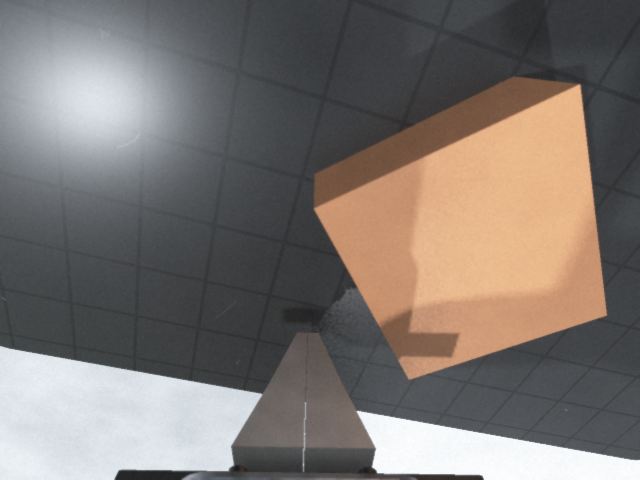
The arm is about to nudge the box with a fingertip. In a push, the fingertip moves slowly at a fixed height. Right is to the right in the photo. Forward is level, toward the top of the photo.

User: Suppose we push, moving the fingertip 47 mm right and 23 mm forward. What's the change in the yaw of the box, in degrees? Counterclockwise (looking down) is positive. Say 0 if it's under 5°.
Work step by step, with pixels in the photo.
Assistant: The push goes from (307, 340) to (421, 297).
In the photo, it goes mostly right.
The center of mass is at (456, 242). Projected to the push's height, it's at (450, 234).
The push's line passes below the center of mass.
Pushing right, below the center of mass, turns it counterclockwise.
Answer: 21
